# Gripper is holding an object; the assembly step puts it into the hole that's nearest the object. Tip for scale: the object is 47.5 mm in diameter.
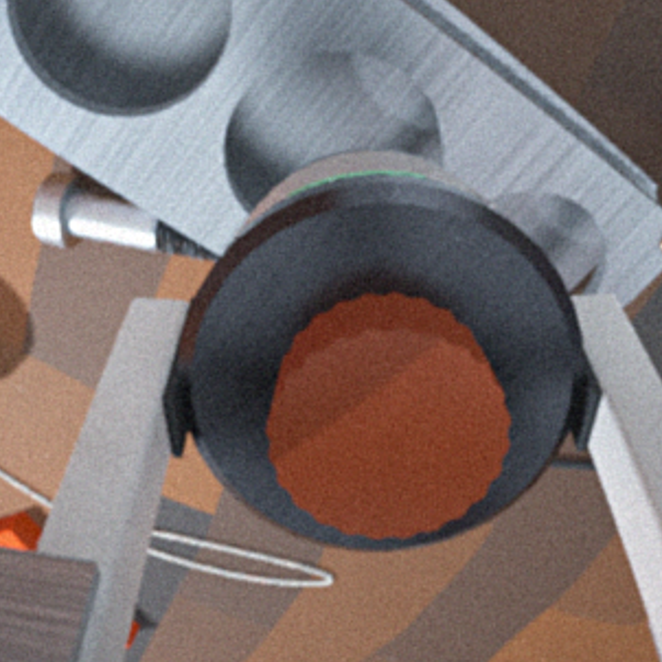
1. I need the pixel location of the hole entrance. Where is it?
x=334, y=157
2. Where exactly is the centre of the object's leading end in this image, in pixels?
x=370, y=282
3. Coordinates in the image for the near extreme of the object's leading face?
x=357, y=159
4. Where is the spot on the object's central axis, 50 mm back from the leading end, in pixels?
x=384, y=398
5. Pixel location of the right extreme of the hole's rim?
x=444, y=144
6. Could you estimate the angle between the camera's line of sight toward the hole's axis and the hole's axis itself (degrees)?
27 degrees
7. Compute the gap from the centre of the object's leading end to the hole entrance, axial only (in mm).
45.5 mm
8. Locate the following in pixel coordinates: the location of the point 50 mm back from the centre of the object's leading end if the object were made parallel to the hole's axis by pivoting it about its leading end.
x=403, y=518
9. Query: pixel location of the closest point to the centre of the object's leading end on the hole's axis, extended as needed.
x=344, y=275
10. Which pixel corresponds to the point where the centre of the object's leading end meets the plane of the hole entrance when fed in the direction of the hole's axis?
x=354, y=163
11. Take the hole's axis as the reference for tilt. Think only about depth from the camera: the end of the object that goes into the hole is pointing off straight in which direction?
Away from the camera
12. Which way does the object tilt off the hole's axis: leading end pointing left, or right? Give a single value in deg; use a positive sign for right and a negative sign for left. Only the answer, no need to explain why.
1
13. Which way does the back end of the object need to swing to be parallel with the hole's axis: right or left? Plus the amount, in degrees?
right, 1 degree
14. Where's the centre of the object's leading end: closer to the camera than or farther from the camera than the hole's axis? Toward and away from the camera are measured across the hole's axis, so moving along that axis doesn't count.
farther
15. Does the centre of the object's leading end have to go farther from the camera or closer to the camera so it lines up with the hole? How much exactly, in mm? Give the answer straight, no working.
closer, 2.1 mm
